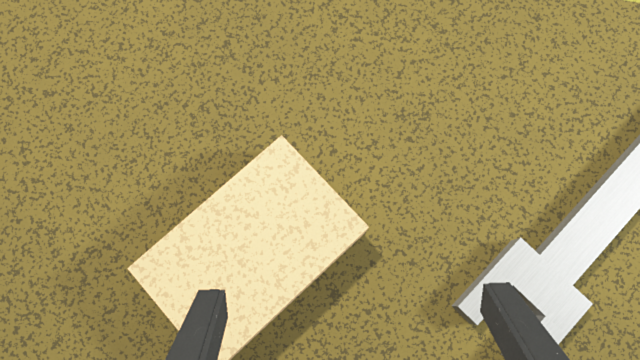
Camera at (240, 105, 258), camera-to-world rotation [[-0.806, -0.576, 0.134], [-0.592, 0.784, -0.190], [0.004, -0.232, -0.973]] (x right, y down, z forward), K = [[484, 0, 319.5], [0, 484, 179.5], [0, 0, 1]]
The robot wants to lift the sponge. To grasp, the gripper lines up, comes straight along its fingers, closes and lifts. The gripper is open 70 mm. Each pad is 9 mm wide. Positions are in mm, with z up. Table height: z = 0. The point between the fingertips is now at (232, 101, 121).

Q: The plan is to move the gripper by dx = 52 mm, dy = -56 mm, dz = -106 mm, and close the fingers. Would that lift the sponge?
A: No

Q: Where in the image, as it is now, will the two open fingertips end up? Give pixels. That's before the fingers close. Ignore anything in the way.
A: (253, 150) and (386, 147)

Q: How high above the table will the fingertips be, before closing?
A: 15 mm
